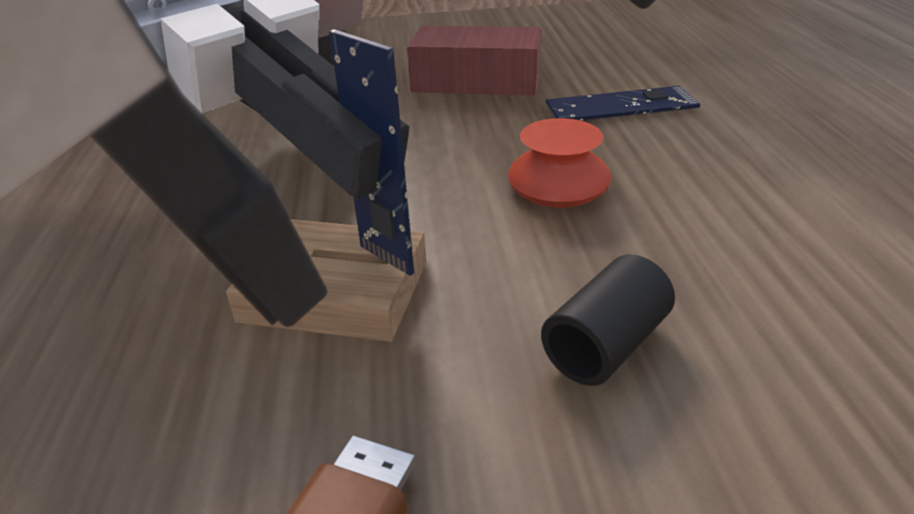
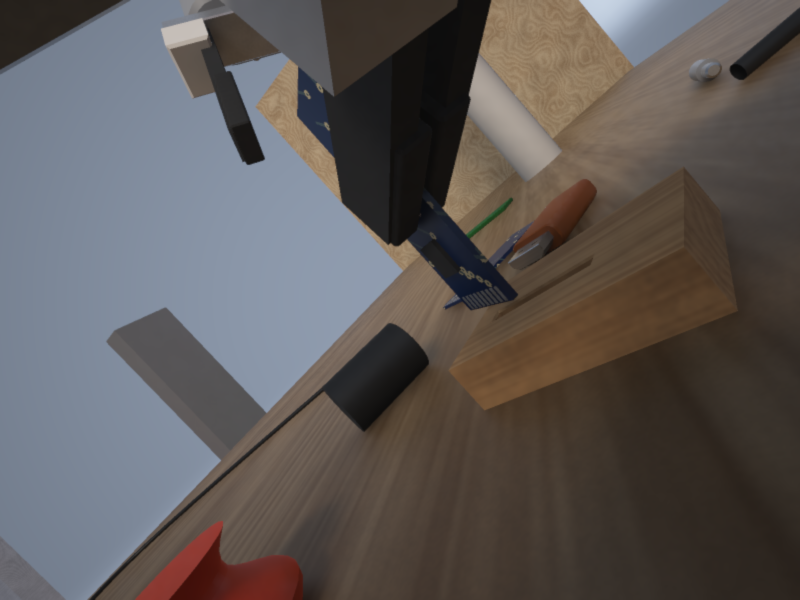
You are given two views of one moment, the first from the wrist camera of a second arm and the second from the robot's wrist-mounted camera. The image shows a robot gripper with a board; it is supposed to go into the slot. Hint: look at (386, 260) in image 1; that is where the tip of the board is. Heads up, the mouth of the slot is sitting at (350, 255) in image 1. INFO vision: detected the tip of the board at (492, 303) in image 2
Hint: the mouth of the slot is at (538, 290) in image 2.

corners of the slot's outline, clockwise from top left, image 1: (314, 247), (391, 255), (386, 263), (309, 255)
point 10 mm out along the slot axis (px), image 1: (345, 224)
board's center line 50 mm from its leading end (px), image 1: (364, 78)
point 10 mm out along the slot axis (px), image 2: (503, 250)
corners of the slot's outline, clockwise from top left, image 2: (498, 311), (592, 255), (588, 265), (492, 321)
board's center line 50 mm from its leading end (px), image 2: (330, 120)
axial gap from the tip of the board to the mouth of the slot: 1.8 mm
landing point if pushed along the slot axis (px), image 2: (498, 310)
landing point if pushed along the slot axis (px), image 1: (387, 265)

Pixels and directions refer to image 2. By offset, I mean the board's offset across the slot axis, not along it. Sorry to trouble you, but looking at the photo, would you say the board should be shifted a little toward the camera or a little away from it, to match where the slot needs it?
toward

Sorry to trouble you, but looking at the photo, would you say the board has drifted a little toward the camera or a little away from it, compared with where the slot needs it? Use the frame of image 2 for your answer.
away

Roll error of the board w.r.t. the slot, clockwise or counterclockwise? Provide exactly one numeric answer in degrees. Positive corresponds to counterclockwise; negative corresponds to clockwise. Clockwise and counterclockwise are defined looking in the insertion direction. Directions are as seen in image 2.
-31.9

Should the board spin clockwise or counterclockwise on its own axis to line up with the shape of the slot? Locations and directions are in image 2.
counterclockwise

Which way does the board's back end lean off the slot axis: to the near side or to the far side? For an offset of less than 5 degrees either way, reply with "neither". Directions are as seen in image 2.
neither
